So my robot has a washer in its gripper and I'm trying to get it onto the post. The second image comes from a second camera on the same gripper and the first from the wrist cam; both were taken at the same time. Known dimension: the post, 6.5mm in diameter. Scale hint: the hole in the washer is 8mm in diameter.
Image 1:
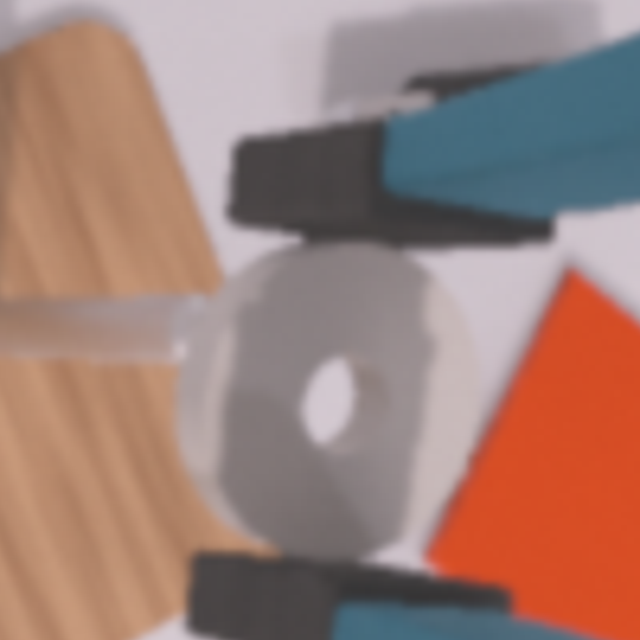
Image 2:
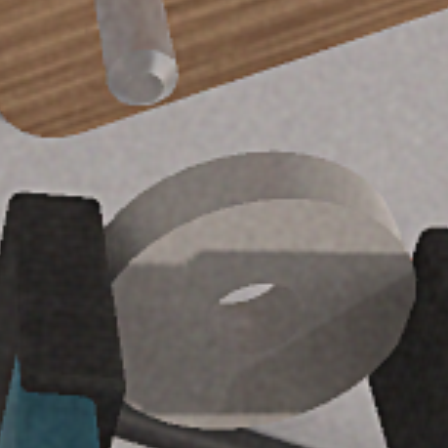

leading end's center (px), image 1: (312, 396)
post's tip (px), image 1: (207, 329)
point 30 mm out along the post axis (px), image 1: (395, 332)
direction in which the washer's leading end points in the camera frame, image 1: [-0.43, -0.20, 0.88]
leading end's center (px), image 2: (238, 268)
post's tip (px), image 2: (144, 88)
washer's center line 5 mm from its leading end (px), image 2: (253, 314)
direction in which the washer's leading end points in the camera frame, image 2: [-0.12, -0.58, 0.81]
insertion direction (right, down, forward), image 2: [-0.03, -0.54, 0.84]
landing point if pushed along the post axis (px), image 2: (202, 106)
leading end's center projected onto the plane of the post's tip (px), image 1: (187, 388)
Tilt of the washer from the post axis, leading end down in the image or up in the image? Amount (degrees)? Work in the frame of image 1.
up, 5 degrees
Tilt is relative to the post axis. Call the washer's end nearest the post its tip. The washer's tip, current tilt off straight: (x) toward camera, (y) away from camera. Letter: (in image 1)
y
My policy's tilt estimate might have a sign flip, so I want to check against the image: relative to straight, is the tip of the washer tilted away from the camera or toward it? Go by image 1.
The tip is tilted away from the camera.
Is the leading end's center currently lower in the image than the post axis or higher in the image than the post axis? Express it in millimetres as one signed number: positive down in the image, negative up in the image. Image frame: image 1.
5.5
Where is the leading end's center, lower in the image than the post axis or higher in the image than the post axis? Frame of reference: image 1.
lower
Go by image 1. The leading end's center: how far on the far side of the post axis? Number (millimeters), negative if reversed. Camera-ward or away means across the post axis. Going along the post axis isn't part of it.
-1.8
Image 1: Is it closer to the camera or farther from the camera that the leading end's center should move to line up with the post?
farther
